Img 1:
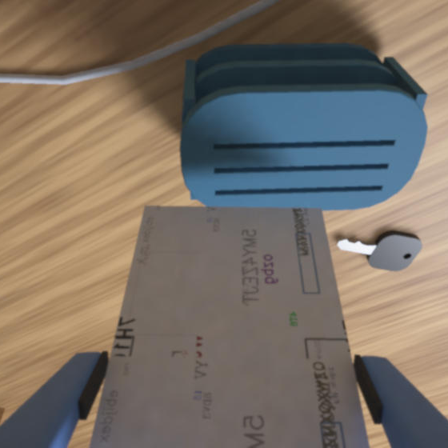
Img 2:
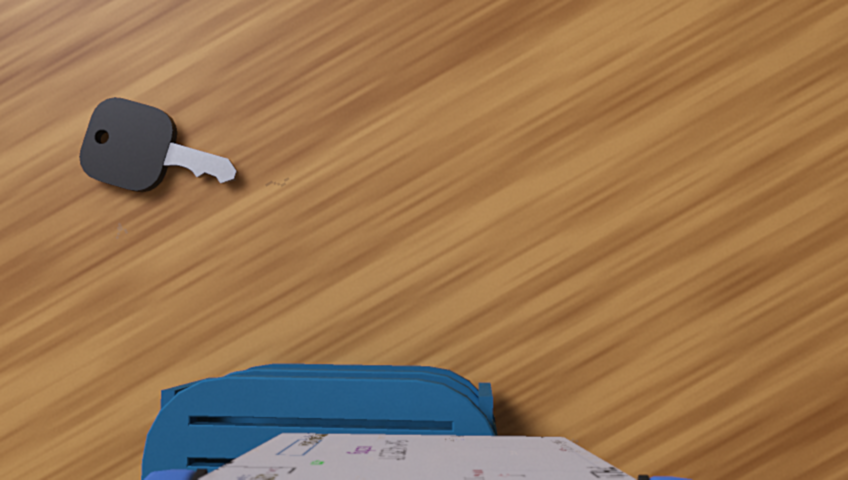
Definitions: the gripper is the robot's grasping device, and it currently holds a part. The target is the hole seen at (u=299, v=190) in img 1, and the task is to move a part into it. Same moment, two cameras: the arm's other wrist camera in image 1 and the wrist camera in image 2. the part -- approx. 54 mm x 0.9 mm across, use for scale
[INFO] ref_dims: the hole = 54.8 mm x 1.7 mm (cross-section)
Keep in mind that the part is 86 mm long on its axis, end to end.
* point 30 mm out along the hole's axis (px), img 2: (282, 450)
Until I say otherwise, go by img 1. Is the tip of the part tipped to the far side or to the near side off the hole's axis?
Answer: near side
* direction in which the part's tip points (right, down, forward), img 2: [0.00, 0.15, 0.99]
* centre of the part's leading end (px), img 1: (233, 207)
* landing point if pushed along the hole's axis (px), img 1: (231, 190)
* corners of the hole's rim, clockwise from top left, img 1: (216, 190), (380, 186), (379, 190), (216, 195)
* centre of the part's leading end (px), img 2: (423, 437)
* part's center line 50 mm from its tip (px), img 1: (231, 356)
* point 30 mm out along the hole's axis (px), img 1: (318, 255)
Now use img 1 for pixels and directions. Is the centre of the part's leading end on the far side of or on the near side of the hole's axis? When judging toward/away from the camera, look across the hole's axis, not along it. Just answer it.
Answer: near side
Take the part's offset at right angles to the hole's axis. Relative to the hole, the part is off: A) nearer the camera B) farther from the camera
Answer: A
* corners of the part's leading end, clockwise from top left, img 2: (290, 433), (556, 437), (556, 441), (289, 438)
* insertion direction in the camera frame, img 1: [-0.06, -0.64, 0.76]
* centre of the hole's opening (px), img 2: (319, 423)
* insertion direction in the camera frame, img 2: [0.07, 0.09, 0.99]
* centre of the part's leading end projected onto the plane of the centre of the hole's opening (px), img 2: (426, 430)
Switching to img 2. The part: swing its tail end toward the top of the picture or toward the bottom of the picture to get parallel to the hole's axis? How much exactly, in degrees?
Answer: down, 3.6 degrees
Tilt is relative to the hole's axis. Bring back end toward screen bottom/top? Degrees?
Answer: Toward screen bottom, 3.6°
